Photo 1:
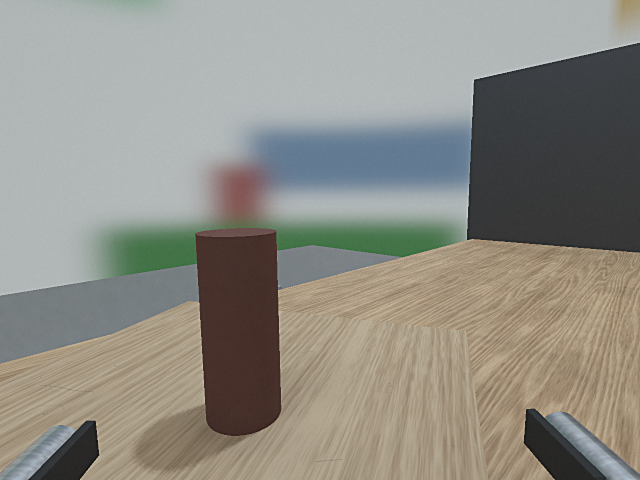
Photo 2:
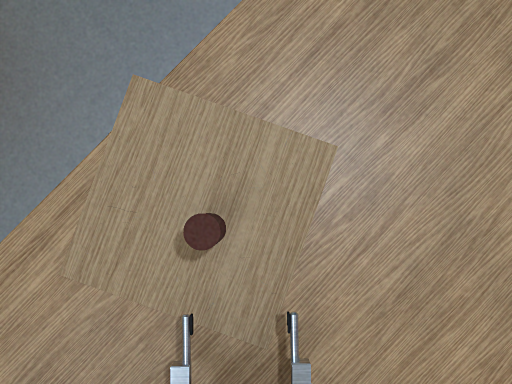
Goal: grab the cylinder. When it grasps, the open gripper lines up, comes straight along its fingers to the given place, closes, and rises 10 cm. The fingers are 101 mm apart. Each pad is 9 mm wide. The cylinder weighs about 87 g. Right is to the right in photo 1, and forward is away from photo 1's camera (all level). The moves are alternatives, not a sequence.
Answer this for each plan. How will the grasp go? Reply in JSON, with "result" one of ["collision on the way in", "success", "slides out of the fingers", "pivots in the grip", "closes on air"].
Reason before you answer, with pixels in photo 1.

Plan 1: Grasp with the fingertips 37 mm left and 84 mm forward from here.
Open fingertips: [130, 315] and [345, 310]
Their height above the table: 53 mm
Way in: clear.
The fingers overlap it by 15 mm from their tips.
Width at the pads: 35 mm
Once gripped, the pads press on it about 15° from head-on.
Weight: about 87 g
Center of mass: [240, 324]
The pads can hold that.
Answer: {"result": "success"}

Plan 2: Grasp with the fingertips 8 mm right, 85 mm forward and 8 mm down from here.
Open fingertips: [227, 331] and [438, 326]
Their height above the table: 44 mm
Way in: a finger hits the cylinder at [218, 333].
Answer: {"result": "collision on the way in"}

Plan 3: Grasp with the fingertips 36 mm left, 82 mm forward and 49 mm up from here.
Open fingertips: [121, 210] and [347, 207]
Their height above the table: 102 mm
Way in: clear.
Between the pads: nothing. They close 6 mm to the side of it.
Answer: {"result": "closes on air"}
